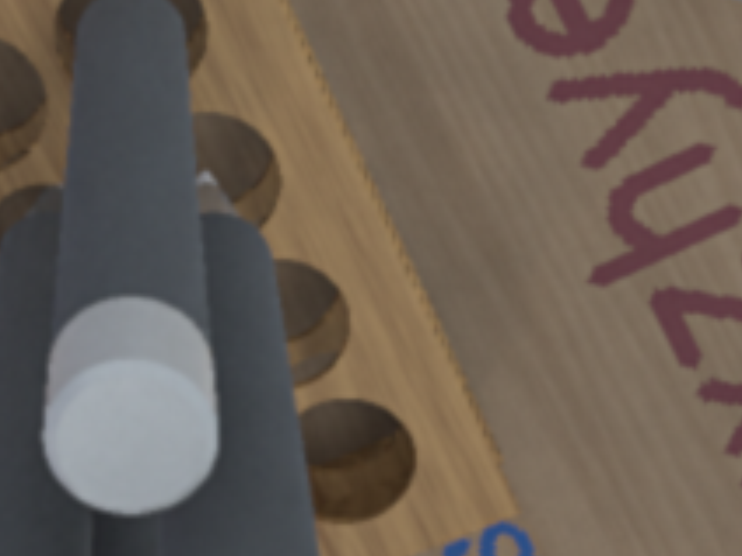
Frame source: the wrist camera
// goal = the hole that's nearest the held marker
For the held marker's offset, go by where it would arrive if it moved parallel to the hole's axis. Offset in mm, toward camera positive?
3.8 mm
